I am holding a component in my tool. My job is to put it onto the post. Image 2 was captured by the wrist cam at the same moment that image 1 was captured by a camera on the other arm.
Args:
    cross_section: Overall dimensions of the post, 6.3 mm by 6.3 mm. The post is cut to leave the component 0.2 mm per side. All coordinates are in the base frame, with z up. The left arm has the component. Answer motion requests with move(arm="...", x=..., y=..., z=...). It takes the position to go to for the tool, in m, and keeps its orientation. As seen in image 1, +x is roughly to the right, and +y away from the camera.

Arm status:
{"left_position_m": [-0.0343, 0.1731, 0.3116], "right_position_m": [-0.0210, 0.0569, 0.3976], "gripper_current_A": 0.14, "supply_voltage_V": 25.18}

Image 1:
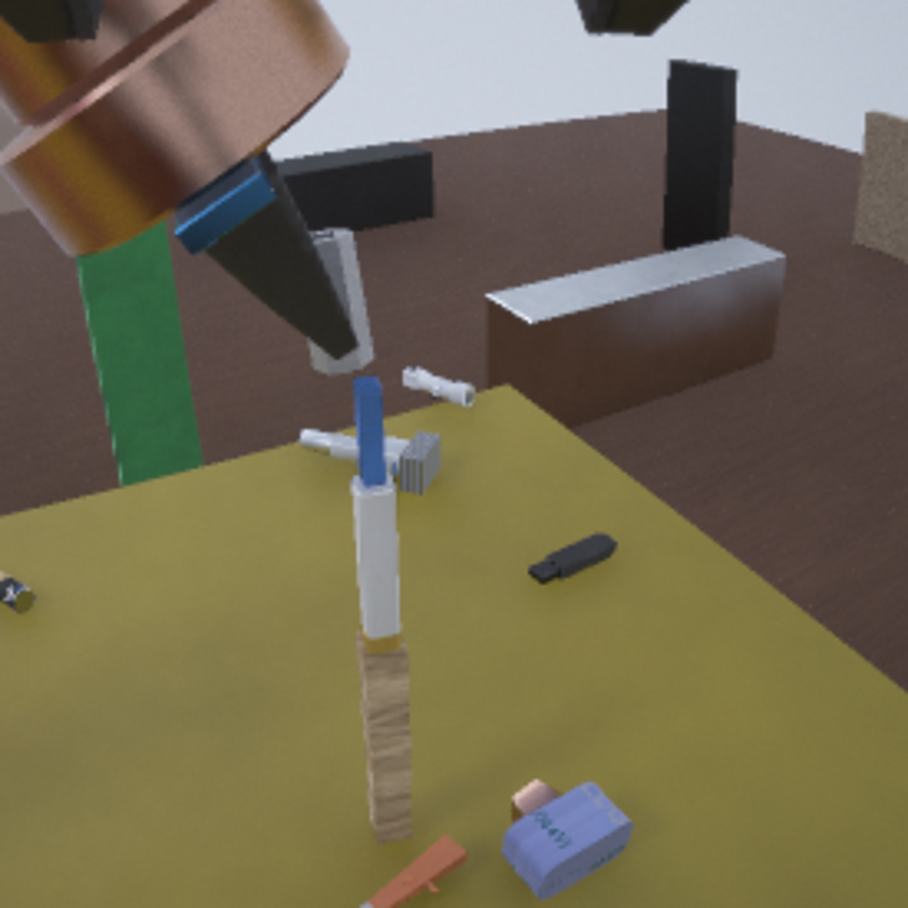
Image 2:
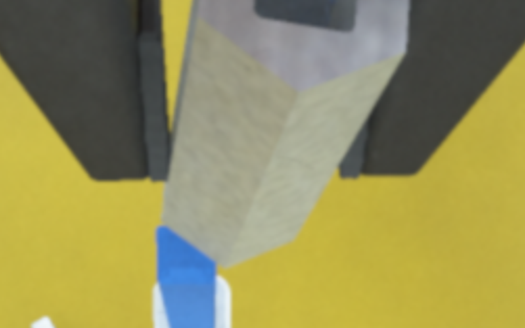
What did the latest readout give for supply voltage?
25.18 V
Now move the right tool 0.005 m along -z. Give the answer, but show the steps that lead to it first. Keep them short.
Now at [-0.0210, 0.0569, 0.3976]
Move by [0.0000, 0.0000, -0.0050]
x: -0.0210 + 0.0000 = -0.0210
y: 0.0569 + 0.0000 = 0.0569
z: 0.3976 - 0.0050 = 0.3926
=> move(arm="right", x=-0.0210, y=0.0569, z=0.3926)
